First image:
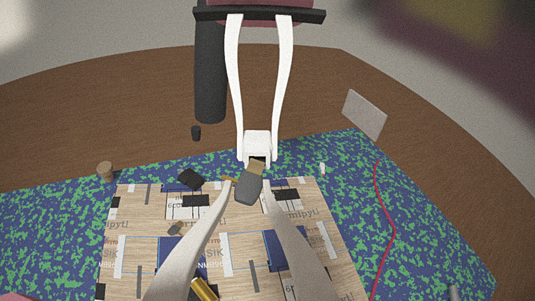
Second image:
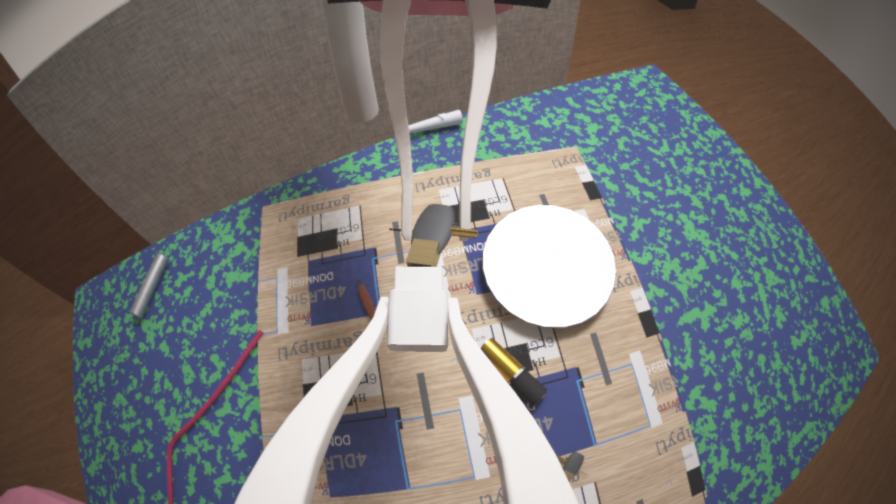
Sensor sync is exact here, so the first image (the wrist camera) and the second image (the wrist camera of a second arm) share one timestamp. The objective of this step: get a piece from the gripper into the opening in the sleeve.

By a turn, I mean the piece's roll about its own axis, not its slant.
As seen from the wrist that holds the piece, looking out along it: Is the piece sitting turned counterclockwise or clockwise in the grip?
clockwise

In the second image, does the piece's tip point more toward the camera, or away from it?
toward
